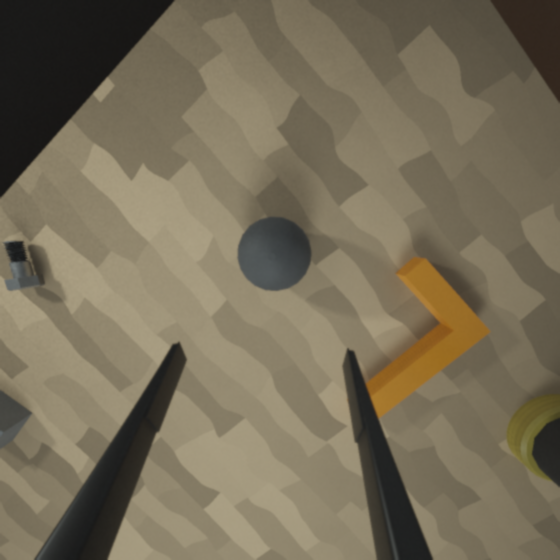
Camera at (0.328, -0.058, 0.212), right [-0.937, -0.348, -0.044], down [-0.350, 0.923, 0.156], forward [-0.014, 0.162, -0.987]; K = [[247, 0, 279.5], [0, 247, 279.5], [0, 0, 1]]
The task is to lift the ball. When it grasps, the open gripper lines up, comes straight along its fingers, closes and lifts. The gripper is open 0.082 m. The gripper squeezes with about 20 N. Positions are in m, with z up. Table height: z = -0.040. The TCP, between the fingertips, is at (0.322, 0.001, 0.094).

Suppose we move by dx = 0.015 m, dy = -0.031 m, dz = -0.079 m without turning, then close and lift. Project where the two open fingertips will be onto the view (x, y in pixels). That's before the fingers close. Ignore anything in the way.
(219, 268) and (321, 271)

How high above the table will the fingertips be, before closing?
0.055 m

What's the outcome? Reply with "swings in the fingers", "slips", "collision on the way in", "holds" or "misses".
slips
